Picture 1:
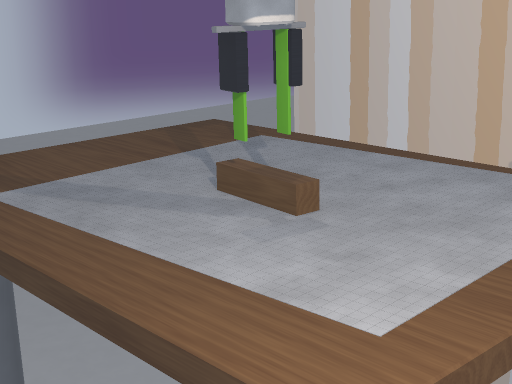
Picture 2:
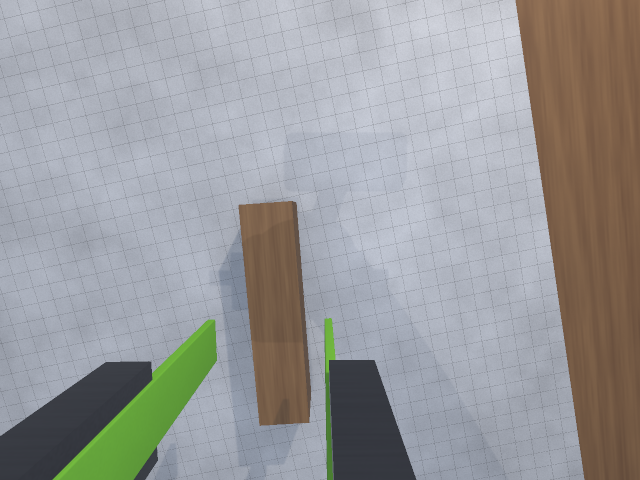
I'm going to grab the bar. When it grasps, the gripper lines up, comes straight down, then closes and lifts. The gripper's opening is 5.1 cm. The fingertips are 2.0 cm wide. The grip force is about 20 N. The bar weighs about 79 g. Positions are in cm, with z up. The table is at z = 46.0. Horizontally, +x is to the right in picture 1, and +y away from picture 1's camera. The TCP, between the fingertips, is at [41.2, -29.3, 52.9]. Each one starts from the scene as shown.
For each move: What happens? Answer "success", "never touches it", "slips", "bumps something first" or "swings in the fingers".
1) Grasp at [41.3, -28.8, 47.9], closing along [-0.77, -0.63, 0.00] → success
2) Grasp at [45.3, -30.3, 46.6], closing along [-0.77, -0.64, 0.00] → bumps something first
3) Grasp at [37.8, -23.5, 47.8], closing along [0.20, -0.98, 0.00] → bumps something first
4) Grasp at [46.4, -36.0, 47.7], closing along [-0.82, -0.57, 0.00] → never touches it
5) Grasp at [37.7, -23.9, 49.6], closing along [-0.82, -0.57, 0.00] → never touches it
